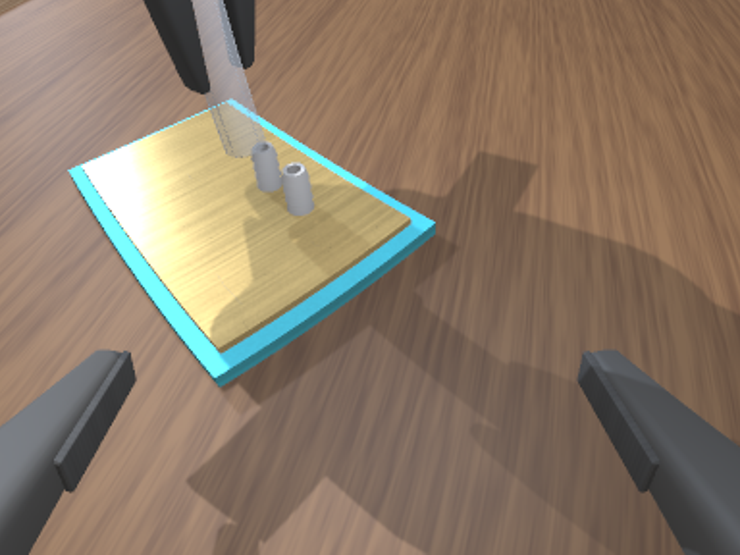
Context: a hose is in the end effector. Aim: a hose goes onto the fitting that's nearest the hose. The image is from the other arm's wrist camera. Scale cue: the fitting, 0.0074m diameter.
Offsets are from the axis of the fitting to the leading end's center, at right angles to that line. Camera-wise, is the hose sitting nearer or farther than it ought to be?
farther

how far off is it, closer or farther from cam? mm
farther, 2 mm
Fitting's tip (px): [262, 147]
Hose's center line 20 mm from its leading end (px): [224, 83]
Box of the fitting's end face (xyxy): [251, 141, 272, 153]
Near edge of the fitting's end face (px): [263, 153]
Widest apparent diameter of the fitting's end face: 21 px
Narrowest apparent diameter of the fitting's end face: 12 px

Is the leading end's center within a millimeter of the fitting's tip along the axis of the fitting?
Yes
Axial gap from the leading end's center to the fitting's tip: 1 mm
